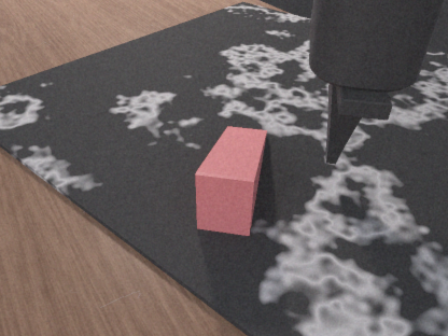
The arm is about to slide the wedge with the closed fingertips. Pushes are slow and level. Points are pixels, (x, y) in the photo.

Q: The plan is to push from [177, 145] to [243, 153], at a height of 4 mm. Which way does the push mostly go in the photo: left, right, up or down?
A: right

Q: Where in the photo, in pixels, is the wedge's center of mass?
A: [234, 172]

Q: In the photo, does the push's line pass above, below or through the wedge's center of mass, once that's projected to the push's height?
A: Above it

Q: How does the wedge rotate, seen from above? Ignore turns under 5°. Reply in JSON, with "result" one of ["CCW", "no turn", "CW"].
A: {"result": "CW"}
